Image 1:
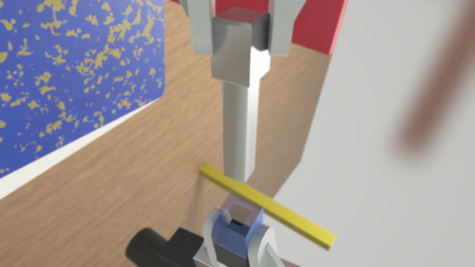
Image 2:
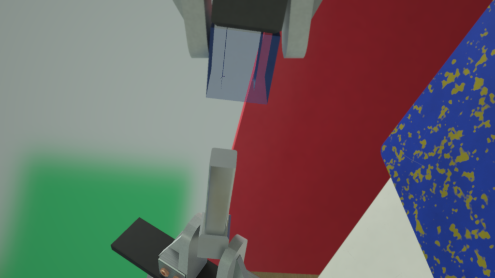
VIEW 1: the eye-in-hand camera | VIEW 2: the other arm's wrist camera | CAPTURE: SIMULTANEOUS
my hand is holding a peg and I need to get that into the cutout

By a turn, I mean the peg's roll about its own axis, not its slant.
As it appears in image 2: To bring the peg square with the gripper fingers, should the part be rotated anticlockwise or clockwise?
Clockwise
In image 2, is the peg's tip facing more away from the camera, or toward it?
Toward
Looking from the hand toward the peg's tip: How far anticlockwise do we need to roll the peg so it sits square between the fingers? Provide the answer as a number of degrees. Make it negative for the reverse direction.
28
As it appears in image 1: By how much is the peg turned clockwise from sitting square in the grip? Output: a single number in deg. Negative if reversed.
28
